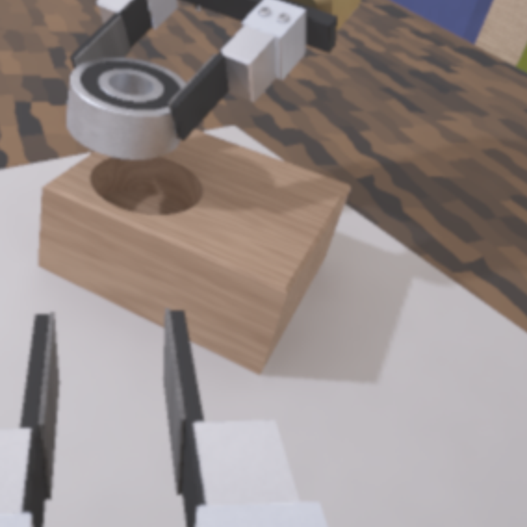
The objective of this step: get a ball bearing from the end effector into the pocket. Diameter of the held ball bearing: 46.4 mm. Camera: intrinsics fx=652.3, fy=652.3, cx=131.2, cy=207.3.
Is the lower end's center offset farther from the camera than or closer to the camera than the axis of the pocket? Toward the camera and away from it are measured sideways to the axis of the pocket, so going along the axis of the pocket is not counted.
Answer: farther
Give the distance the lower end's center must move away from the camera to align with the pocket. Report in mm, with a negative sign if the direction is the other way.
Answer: -6
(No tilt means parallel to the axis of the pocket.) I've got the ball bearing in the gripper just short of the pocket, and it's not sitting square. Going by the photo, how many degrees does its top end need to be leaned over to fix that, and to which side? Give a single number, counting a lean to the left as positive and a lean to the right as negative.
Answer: 1.8°
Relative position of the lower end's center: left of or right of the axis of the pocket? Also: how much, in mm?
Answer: 12 mm left
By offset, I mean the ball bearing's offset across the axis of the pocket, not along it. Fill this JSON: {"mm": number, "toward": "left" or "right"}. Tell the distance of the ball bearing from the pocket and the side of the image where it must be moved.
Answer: {"mm": 12, "toward": "right"}
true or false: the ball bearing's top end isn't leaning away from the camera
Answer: true
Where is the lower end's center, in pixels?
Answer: (124, 126)
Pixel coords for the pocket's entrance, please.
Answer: (146, 182)
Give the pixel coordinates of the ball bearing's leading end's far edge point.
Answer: (129, 99)
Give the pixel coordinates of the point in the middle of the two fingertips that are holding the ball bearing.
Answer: (124, 98)
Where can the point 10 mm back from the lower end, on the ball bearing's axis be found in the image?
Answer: (127, 104)
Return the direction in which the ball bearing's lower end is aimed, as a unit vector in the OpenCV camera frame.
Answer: [-0.15, 0.78, 0.60]
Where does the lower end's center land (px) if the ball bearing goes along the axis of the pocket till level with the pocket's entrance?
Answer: (118, 170)
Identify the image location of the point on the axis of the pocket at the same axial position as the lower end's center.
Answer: (153, 138)
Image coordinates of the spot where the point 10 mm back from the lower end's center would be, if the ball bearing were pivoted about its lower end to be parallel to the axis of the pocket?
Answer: (127, 103)
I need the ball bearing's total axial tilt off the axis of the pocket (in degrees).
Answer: 4.0
